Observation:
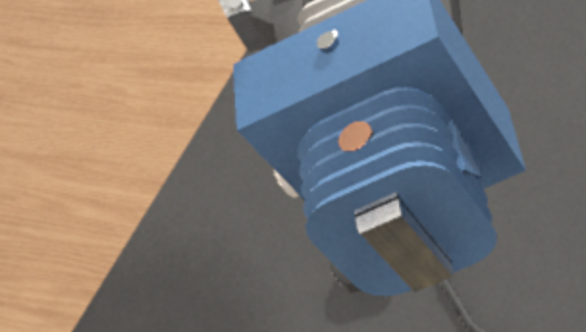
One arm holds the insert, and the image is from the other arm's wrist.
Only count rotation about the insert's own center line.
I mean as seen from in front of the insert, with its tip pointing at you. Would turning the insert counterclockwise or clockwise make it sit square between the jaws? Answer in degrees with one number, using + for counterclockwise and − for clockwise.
-7
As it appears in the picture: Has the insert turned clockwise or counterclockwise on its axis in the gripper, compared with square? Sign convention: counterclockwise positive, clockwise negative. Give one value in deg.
7
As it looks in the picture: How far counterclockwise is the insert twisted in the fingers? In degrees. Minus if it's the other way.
7
